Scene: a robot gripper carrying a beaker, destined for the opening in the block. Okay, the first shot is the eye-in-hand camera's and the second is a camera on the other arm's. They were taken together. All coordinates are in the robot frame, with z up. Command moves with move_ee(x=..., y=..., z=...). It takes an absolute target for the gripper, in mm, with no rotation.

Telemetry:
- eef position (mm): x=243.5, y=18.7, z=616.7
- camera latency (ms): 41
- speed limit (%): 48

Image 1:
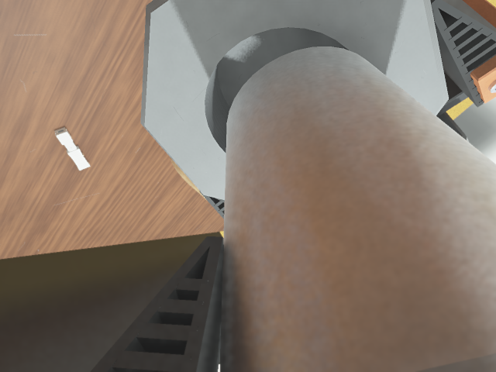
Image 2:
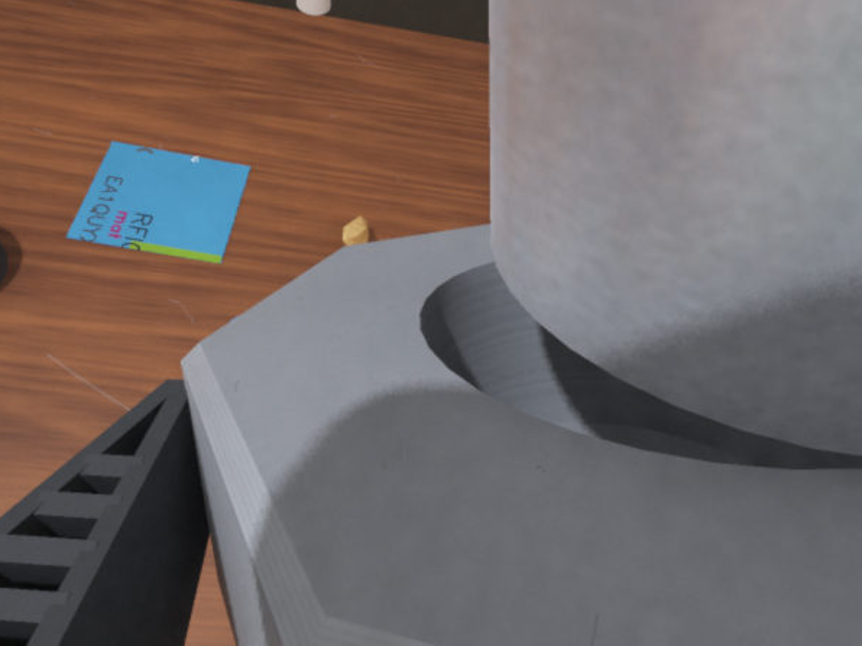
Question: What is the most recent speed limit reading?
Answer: 48%
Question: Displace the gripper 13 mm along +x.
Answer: move_ee(x=256.5, y=18.7, z=616.7)
